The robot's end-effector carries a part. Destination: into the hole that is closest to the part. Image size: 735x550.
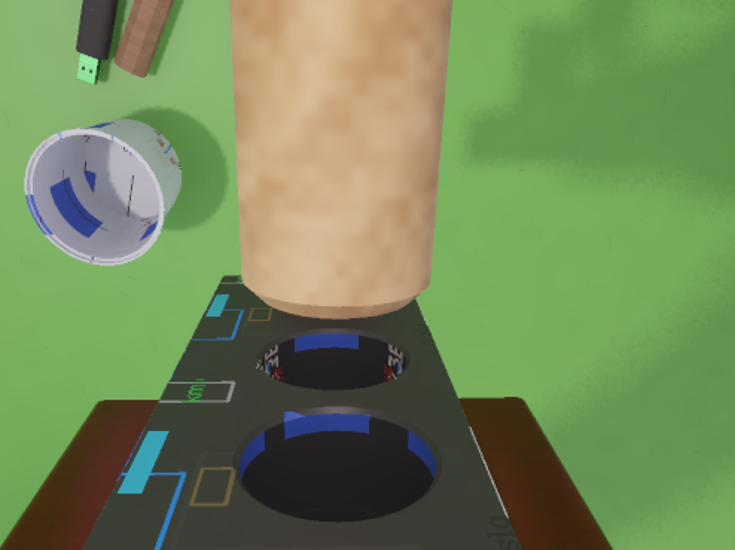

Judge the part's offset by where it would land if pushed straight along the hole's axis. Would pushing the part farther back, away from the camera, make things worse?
Yes

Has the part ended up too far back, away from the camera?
Yes
